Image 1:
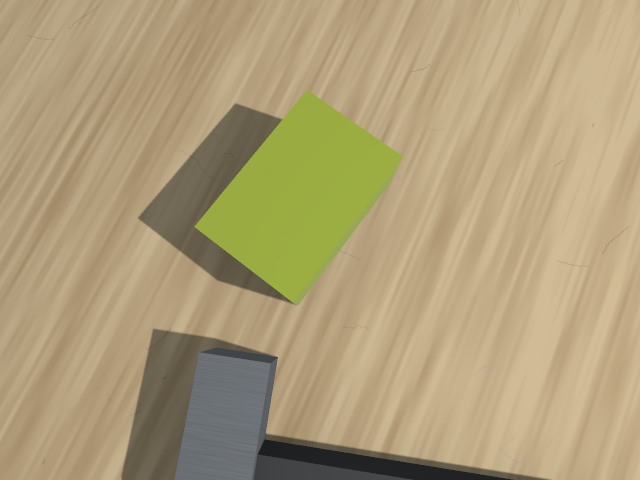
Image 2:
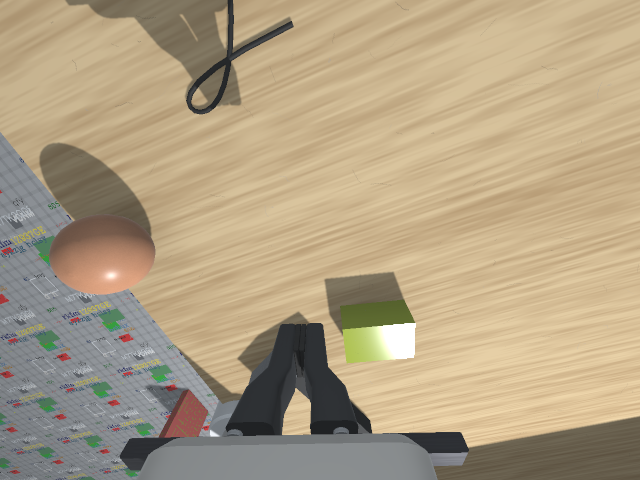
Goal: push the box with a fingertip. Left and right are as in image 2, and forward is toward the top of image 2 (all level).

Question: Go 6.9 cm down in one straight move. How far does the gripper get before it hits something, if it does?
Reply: All the way
